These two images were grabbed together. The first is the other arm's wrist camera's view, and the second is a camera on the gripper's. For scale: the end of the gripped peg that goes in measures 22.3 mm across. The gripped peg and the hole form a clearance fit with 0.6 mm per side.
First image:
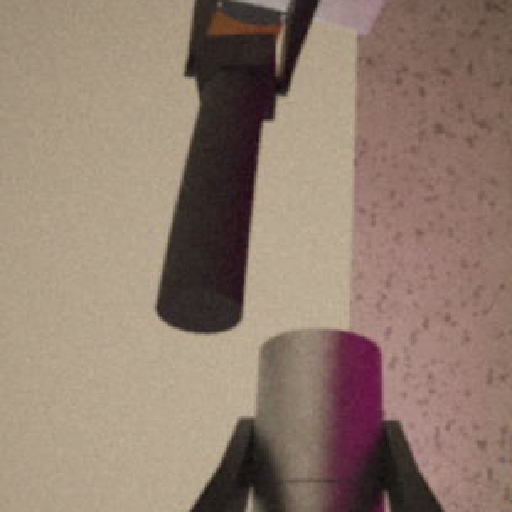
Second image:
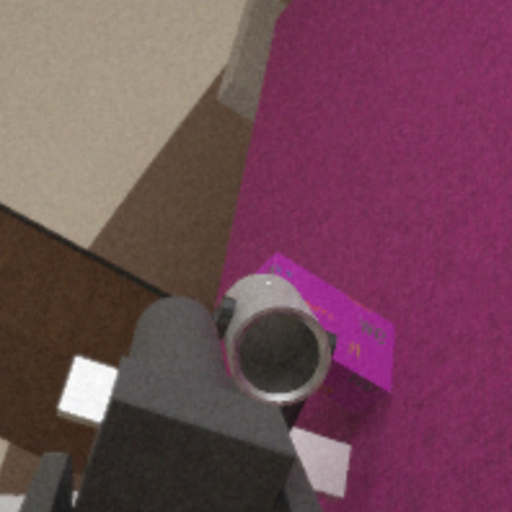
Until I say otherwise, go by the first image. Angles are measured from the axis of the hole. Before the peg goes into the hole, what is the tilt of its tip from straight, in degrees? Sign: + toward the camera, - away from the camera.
+2°

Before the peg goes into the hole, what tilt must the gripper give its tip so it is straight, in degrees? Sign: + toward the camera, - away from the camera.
-2°

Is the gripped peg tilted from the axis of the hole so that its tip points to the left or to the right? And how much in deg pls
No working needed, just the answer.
1 degree right

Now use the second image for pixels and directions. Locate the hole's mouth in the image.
[280, 356]

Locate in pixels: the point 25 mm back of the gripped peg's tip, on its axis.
[176, 359]

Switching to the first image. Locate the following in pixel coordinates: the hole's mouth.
[320, 356]

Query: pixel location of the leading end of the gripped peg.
[198, 312]

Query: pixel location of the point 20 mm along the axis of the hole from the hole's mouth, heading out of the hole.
[321, 285]

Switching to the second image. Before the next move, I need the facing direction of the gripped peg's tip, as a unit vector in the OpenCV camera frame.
[-0.03, -0.28, 0.96]

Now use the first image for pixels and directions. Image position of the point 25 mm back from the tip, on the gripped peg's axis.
[209, 235]

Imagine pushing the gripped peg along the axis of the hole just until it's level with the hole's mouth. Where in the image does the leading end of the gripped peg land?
[193, 351]

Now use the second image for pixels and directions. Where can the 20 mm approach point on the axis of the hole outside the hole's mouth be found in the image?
[289, 377]

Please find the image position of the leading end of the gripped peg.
[176, 337]

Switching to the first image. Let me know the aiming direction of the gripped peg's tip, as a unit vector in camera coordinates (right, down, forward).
[0.01, 0.91, -0.42]

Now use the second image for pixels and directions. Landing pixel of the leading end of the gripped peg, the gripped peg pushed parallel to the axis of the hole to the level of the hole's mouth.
[176, 327]

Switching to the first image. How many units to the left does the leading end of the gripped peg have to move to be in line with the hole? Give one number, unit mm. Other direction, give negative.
-31

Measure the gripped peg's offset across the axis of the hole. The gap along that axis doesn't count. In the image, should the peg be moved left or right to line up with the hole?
Right
